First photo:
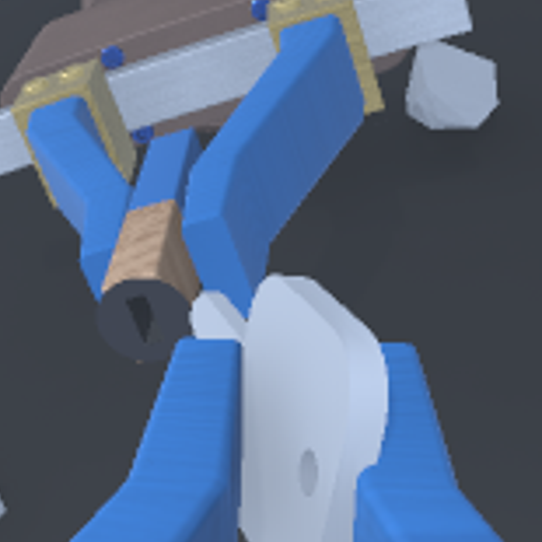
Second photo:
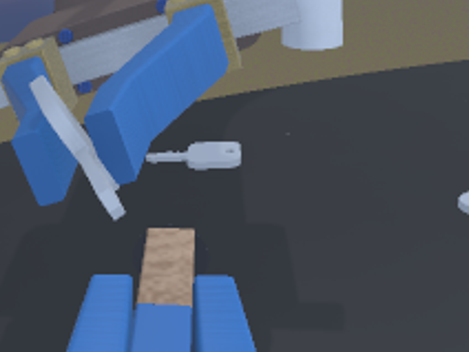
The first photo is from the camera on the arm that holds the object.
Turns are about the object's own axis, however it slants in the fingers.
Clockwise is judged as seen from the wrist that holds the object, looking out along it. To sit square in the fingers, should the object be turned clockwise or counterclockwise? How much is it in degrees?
9.9° counterclockwise

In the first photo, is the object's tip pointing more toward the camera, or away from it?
Away
